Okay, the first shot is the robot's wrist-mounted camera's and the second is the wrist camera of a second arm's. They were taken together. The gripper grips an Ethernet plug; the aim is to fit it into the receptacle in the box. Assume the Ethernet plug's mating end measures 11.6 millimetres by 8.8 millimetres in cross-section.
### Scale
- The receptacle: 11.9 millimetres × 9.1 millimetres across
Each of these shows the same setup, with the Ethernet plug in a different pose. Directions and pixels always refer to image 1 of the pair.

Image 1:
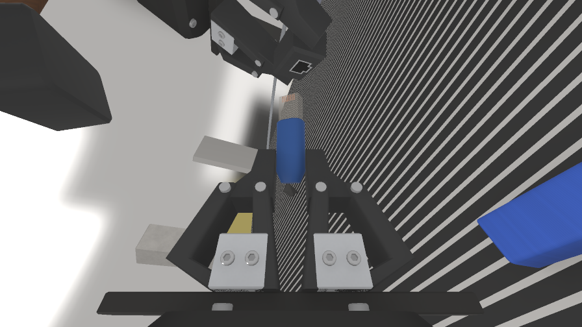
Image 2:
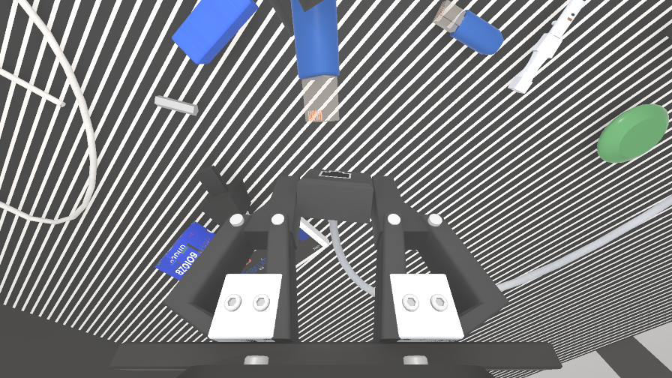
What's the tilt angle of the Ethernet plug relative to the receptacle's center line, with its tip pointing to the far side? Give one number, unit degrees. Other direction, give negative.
7

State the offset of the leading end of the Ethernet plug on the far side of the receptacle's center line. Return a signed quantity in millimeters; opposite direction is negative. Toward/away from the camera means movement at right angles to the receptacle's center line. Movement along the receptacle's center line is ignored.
-8.6

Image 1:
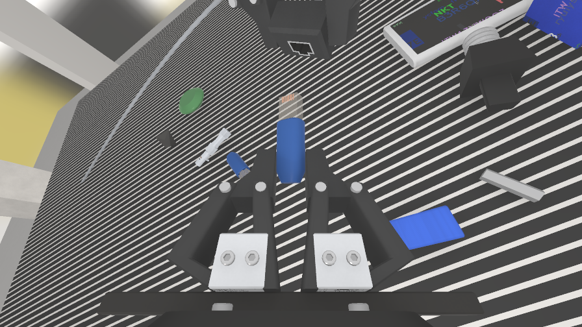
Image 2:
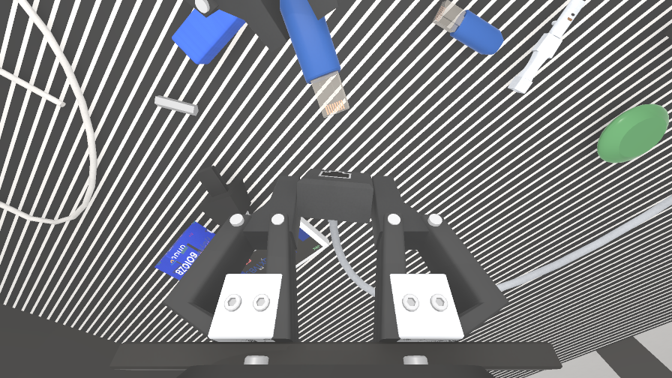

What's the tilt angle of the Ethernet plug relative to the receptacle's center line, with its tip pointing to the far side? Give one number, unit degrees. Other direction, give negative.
14

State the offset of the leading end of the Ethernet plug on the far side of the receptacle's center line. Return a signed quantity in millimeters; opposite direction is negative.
4.1

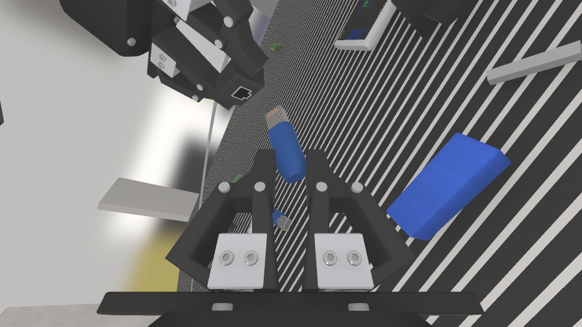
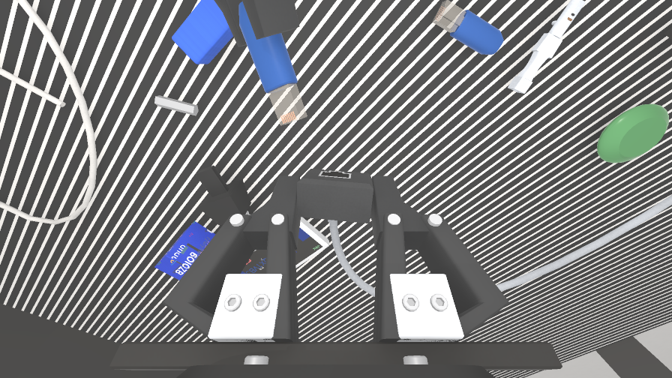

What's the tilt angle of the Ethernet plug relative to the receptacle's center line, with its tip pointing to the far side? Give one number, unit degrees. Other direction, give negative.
19

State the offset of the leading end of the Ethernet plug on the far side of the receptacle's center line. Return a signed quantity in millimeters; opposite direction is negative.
-11.8

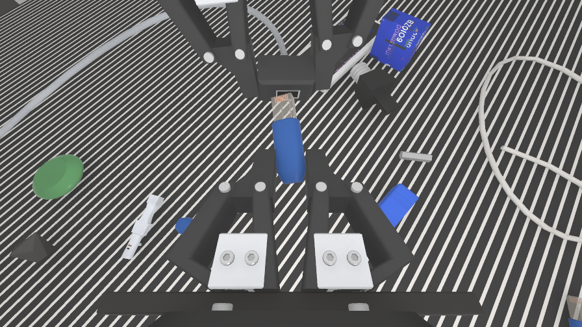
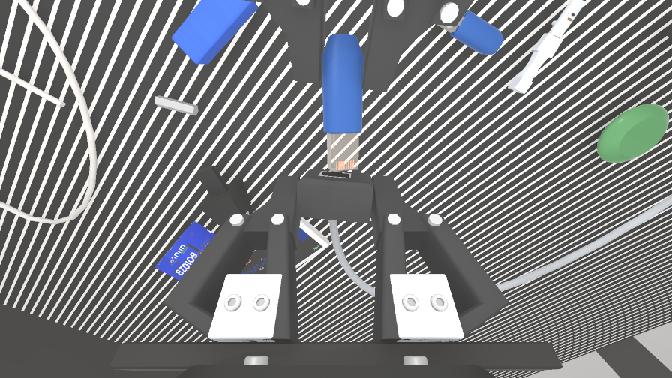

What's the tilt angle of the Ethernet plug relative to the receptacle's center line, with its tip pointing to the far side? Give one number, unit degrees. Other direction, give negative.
0

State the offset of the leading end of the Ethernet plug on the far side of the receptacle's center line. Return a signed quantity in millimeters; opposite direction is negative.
-2.7

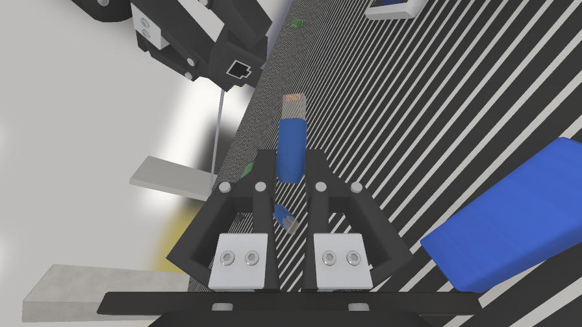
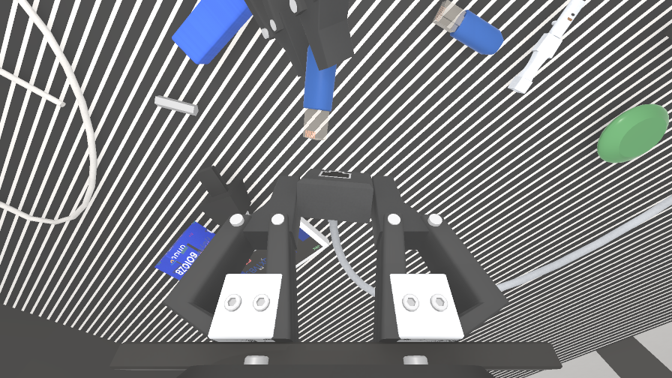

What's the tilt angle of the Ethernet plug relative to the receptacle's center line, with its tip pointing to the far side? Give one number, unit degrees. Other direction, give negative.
-3

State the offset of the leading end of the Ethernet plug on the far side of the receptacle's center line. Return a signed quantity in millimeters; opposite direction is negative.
0.4
